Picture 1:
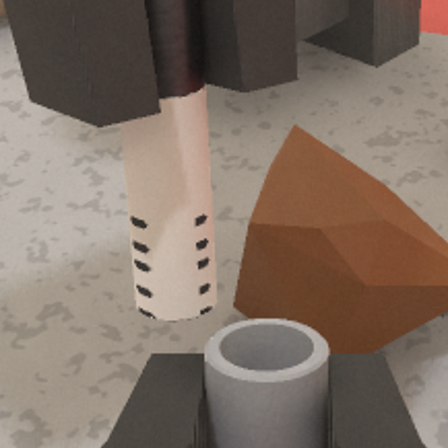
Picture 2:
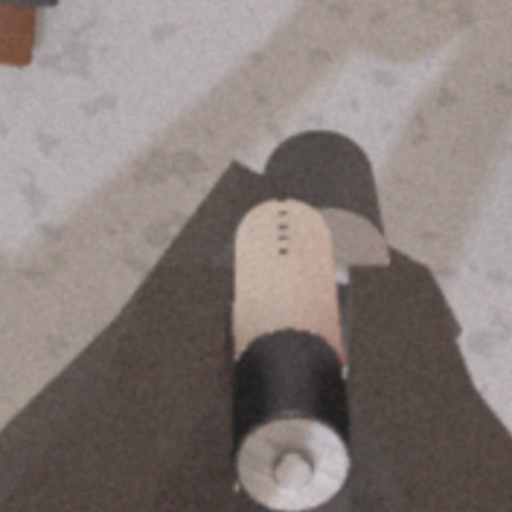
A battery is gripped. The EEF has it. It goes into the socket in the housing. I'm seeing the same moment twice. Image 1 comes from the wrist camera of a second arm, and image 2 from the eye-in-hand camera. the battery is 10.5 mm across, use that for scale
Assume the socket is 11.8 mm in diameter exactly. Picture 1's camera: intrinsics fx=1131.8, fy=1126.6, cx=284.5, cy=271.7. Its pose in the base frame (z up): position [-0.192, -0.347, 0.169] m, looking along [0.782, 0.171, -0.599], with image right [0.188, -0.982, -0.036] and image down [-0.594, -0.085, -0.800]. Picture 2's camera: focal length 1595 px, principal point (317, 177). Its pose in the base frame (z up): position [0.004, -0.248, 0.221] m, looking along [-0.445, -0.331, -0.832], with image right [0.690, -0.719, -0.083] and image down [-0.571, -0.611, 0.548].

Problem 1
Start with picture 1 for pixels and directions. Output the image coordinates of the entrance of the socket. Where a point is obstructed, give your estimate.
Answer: (266, 346)
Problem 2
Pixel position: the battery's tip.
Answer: (177, 304)
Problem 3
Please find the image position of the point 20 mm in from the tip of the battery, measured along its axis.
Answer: (166, 159)
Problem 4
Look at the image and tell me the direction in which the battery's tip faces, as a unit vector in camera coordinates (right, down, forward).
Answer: [0.02, 0.90, 0.43]
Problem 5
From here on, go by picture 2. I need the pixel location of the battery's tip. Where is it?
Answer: (283, 240)
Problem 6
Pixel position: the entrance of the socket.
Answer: (333, 326)
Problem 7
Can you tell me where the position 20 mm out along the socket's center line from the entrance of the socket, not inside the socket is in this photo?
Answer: (344, 424)
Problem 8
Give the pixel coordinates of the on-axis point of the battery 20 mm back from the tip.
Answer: (286, 328)
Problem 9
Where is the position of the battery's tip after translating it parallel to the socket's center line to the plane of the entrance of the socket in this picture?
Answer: (282, 232)
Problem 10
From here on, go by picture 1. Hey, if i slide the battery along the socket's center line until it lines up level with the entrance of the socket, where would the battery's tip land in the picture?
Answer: (177, 318)
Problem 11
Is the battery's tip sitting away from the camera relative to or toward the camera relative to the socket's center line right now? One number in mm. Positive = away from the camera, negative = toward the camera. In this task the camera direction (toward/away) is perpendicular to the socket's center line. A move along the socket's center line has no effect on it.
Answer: 8.1
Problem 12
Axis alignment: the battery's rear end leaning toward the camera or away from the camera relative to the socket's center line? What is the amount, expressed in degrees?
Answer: Away, 1 degree
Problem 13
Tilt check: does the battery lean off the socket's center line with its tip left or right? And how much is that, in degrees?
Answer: Right, 1 degree
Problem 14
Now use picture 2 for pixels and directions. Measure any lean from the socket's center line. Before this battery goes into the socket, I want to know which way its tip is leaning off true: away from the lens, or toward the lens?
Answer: Away from the lens
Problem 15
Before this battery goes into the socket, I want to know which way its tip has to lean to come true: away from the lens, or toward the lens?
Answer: Toward the lens
